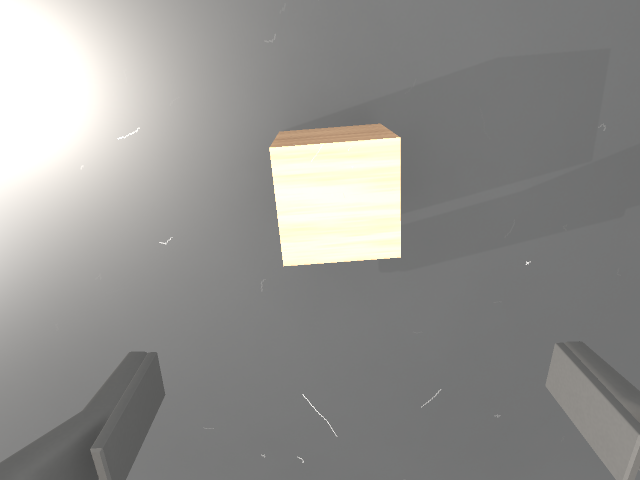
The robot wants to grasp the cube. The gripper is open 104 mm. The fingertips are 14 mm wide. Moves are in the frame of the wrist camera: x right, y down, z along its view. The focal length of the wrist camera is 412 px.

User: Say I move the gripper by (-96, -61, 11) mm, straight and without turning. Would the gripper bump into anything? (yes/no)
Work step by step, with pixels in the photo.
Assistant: Path of the gripper's tip: (356, 368) to (28, 151)
Height above the table: 35 mm to 1 mm
After 49 mm, a finger hits the cube at (400, 257).
Answer: yes

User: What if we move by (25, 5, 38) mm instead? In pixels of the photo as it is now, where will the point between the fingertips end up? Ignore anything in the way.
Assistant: (416, 350)
